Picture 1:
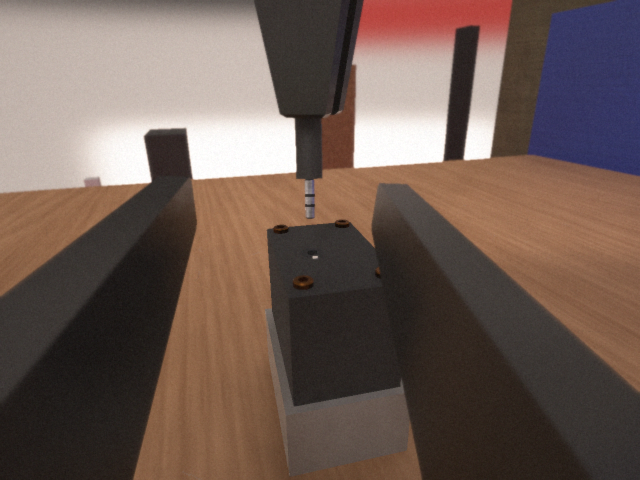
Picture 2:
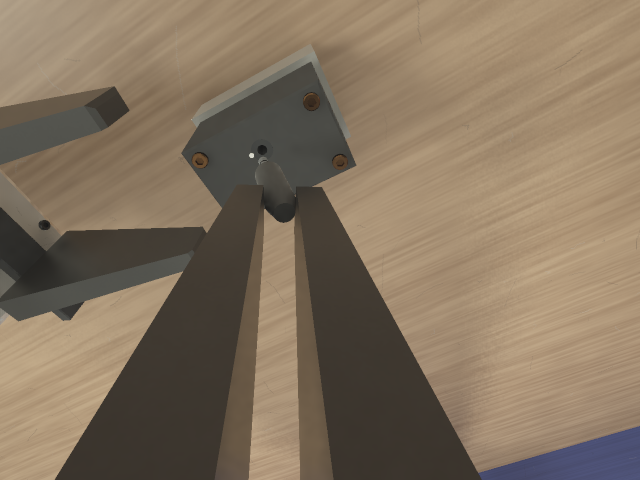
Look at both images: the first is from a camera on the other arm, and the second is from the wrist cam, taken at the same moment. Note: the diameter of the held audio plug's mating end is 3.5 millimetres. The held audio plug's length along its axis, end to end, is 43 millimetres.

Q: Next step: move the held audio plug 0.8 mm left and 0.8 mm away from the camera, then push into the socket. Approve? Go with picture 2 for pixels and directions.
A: No. Tilt the held audio plug's rear end 10.0 deg left and 4.9 deg away from the camera, pivoting on its tip. Then make that move, and slide it straight in.
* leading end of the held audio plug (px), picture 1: [310, 218]
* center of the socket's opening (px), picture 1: [312, 252]
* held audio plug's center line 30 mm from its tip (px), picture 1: [308, 131]
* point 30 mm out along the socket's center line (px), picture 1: [310, 170]
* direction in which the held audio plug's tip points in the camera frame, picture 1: [0.02, 0.98, 0.18]
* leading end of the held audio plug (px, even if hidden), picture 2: [263, 160]
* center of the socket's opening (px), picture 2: [262, 150]
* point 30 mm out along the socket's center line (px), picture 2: [257, 183]
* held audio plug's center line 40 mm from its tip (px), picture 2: [282, 208]
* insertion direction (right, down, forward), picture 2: [-0.07, -0.57, 0.82]
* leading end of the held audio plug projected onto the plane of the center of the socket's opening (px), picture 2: [264, 148]
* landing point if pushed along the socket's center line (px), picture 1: [311, 251]

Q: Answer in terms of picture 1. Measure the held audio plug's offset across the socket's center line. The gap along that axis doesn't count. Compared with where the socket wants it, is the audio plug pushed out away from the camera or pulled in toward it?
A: Pushed out

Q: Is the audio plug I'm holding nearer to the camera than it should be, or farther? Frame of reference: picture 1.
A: It's farther than it should be.
